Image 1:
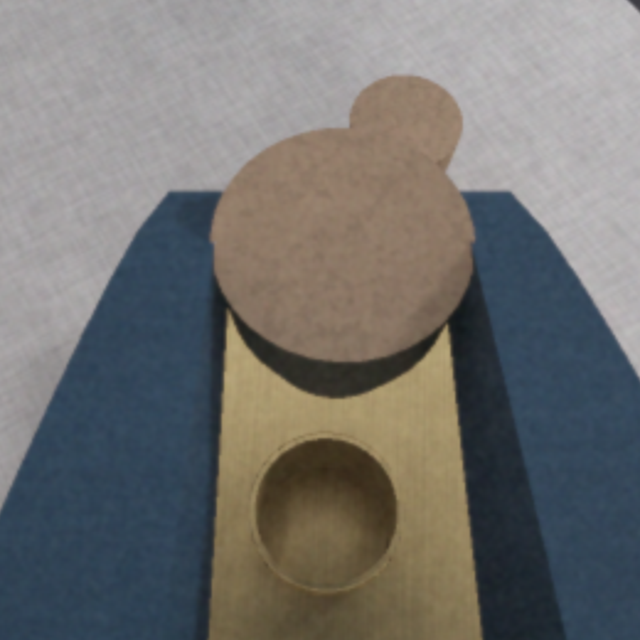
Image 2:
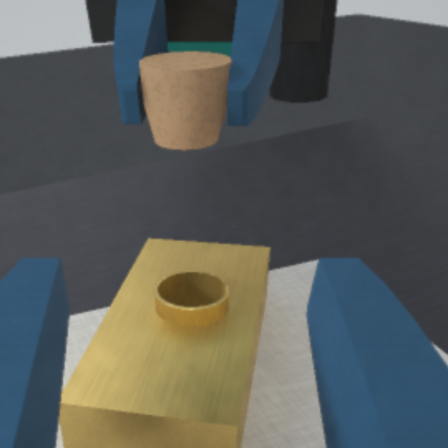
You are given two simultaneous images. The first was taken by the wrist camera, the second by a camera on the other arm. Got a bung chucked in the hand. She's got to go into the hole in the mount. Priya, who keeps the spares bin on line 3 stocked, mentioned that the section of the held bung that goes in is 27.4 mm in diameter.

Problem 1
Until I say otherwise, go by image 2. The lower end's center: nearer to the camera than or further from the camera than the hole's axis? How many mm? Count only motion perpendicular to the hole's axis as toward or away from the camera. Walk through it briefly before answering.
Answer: Lower end at x=186, y=139, hole at x=191, y=288
Gap along the axis ≈ 65.1 mm
Pushed straight in, it lands at x=188, y=304
Its miss has a component of 15.7 px nearer to the camera
Scale that way ≈ 1.29 px/mm
Offset = 15.7 / 1.29 = 12.2 mm
Final answer: nearer, 12.2 mm

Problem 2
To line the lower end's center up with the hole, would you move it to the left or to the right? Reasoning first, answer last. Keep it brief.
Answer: Lower end at x=186, y=139, hole at x=191, y=288
Gap along the axis ≈ 65.1 mm
Pushed straight in, it lands at x=188, y=304
Its miss has a component of 3.9 px to the left
Scale that way ≈ 2.5 px/mm
Offset = 3.9 / 2.5 = 1.6 mm
Final answer: right

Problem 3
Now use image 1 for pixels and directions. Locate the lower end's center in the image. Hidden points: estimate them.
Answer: x=335, y=324

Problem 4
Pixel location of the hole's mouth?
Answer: x=326, y=508

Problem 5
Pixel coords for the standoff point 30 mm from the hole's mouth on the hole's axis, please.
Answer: x=330, y=473

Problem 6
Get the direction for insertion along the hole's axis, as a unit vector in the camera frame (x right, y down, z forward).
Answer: [0.00, 0.43, 0.90]

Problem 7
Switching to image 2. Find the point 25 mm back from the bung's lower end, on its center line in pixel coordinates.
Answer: x=185, y=60

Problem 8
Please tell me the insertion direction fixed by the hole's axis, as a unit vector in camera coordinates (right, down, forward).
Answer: [0.03, 0.84, 0.54]

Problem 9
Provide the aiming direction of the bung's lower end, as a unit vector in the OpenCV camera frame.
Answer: [0.03, 0.84, 0.54]

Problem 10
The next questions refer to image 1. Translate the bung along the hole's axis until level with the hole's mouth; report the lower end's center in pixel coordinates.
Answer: x=325, y=447

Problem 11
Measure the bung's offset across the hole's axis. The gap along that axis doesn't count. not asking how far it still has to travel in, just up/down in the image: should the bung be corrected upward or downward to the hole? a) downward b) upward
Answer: a
